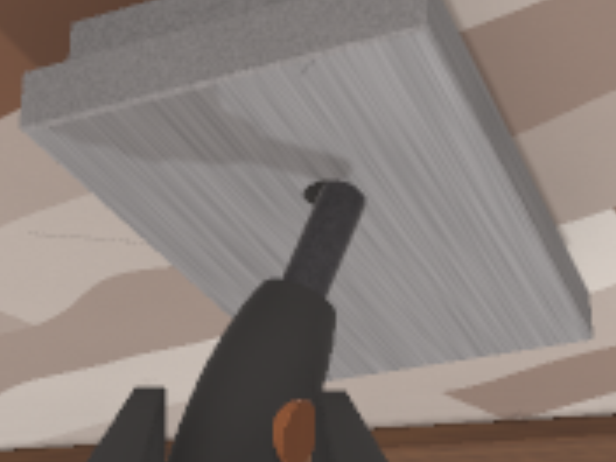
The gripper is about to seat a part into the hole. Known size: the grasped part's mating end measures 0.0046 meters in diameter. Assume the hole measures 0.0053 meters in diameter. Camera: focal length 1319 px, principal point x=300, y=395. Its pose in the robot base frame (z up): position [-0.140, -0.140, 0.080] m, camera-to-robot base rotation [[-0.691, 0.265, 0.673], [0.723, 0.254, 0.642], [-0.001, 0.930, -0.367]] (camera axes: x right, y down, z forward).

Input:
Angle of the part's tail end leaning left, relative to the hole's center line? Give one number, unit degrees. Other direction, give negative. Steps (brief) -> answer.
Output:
Tip at x=344, y=194
20 mm back along its center line: x=267, y=371
If it were straight, that would be at x=347, y=385
The difference has a component of 79.3 px left
At about 10.93 px/mm, that's 79.3 / 10.93 = 7.3 mm
Its tail end leans asin(7.3 / 20) = 21° that way, so its tip points right
Answer: 21
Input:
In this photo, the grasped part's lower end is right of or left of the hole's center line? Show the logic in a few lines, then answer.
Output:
Tip at x=344, y=194, hole at x=329, y=193
Gap along the axis ≈ 2.1 mm
Pushed straight in, it lands at x=344, y=175
Its miss has a component of 15.7 px right
Scale that way ≈ 10.13 px/mm
Offset = 15.7 / 10.13 = 1.5 mm
Answer: Right
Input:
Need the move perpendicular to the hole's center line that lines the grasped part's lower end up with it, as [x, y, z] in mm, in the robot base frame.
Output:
[3.6, 1.4, 0.0]
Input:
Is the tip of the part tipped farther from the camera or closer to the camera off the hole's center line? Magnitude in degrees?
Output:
Farther, 1 degree
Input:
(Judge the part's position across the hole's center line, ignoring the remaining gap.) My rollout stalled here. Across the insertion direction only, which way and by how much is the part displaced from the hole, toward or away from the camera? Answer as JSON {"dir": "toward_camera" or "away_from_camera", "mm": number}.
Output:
{"dir": "toward_camera", "mm": 3.6}
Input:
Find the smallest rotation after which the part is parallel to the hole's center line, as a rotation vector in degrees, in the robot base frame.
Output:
[-16, -14, 0]
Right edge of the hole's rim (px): x=355, y=193
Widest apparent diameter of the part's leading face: 48 px
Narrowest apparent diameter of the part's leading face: 23 px
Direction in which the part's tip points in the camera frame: [0.36, -0.86, 0.35]
